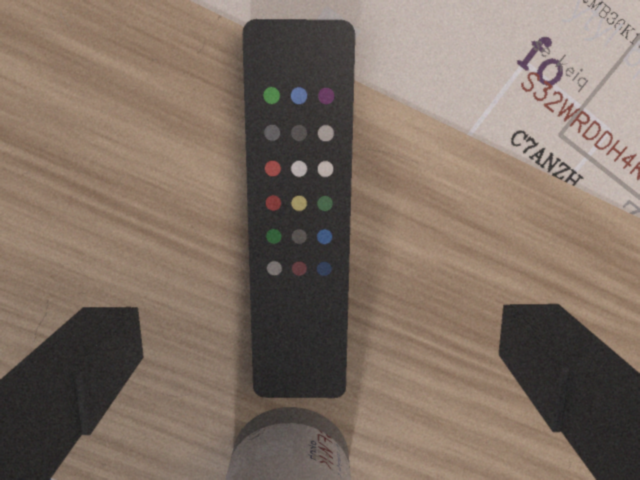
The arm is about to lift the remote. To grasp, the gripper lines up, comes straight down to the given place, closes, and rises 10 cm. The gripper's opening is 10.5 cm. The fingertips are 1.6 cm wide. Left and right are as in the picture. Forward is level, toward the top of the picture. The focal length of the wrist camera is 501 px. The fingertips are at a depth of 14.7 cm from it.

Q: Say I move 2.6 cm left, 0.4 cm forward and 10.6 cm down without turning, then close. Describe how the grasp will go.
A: It's held firmly, and lifts cleanly.

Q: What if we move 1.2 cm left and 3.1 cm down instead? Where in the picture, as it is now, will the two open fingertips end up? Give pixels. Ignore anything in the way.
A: (138, 293) and (436, 291)
